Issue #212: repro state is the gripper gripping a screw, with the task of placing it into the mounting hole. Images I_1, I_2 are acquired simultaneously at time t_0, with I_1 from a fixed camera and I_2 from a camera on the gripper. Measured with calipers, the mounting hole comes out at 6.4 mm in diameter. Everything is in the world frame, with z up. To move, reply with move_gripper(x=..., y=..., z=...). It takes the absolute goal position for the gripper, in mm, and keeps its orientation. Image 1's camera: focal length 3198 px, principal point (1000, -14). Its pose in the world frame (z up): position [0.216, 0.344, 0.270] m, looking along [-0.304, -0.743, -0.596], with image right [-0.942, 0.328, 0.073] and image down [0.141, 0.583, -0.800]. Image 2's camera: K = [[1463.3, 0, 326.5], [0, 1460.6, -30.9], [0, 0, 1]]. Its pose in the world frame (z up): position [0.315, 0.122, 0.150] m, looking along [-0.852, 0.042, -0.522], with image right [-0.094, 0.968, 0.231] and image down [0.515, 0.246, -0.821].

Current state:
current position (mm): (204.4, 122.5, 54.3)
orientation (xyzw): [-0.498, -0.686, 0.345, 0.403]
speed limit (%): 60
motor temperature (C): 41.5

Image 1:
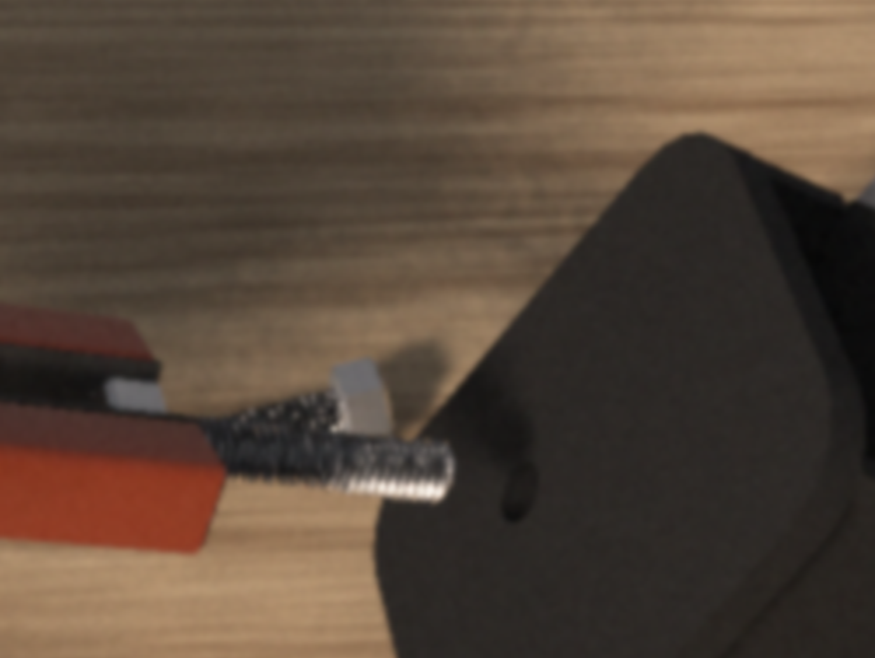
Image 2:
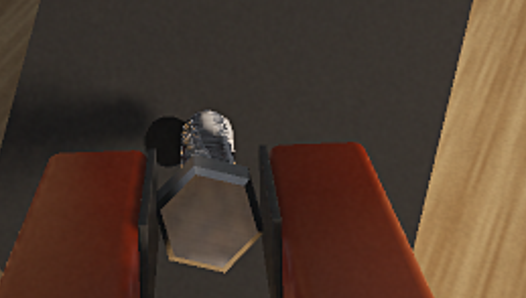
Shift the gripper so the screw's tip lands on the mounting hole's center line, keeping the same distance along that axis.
move_gripper(x=205.9, y=117.9, z=52.3)
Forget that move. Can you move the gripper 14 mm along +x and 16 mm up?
move_gripper(x=218.4, y=122.5, z=70.3)
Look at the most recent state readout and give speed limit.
60%
